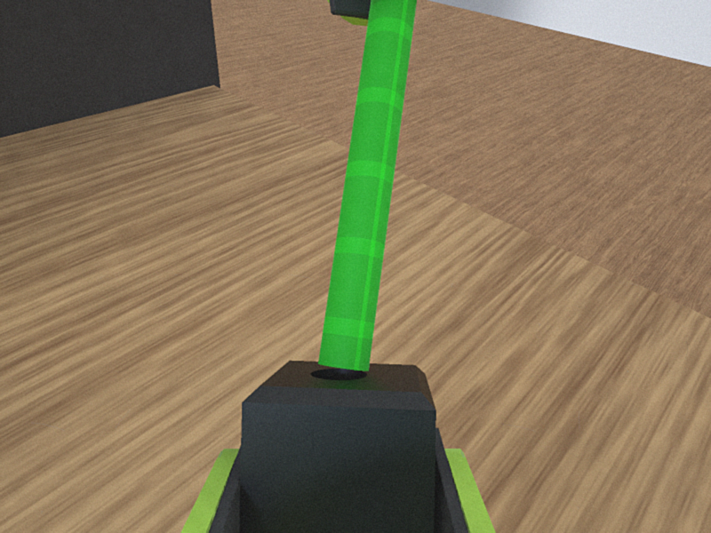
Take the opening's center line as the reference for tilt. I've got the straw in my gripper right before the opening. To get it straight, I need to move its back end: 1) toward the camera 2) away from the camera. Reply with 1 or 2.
1
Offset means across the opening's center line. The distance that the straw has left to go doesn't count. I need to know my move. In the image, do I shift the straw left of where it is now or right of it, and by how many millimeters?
Left of it, 0.8 mm
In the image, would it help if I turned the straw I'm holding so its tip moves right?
Yes
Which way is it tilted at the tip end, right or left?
left
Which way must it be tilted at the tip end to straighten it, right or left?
right
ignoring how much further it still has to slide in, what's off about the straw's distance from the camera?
it's too far
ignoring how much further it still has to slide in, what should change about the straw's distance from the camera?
make it closer
